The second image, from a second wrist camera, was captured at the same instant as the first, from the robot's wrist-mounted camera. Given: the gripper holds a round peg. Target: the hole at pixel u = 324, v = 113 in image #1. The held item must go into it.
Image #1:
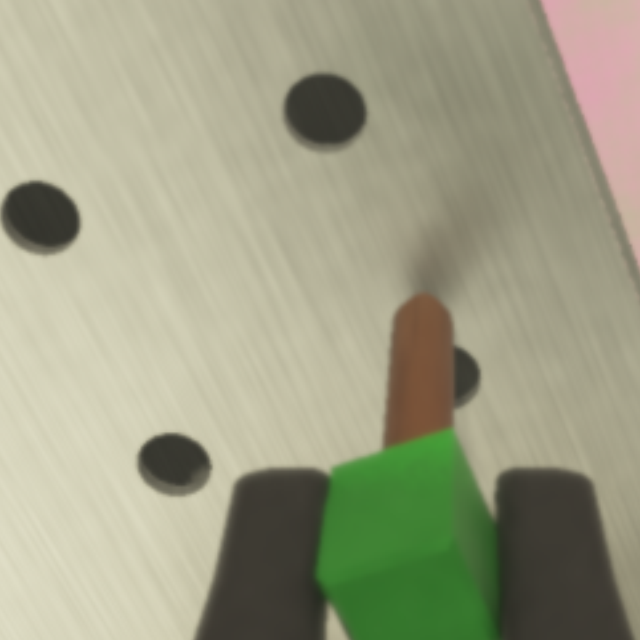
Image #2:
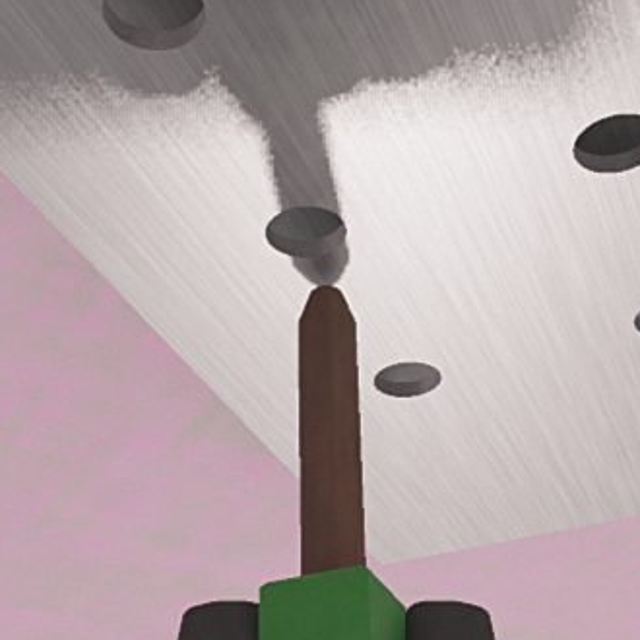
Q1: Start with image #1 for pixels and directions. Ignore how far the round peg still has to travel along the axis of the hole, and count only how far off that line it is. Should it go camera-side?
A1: Yes.

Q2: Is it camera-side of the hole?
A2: No.
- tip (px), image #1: x=423, y=308
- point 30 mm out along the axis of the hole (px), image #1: x=277, y=285
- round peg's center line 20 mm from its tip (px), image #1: x=417, y=441
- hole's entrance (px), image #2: x=407, y=380
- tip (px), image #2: x=326, y=295
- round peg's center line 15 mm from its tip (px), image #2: x=330, y=453
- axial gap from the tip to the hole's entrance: 1.2 mm
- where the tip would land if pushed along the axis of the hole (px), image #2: x=325, y=283
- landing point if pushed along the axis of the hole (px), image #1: x=423, y=301
